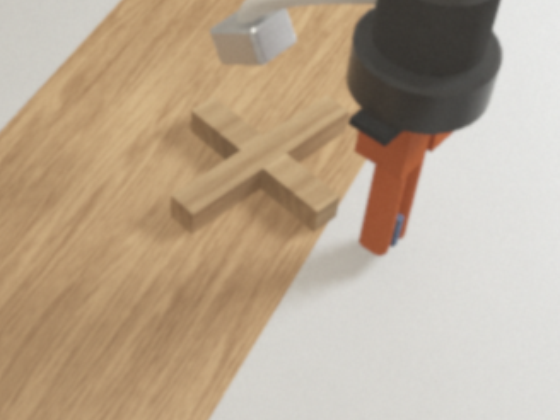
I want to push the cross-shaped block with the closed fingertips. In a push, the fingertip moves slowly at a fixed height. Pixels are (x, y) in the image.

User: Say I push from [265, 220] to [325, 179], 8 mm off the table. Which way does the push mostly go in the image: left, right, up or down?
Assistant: right

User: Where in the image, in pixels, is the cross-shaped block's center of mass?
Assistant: [262, 162]

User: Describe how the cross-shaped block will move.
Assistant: It slides, and turns counterclockwise by about 35° (seen from above).
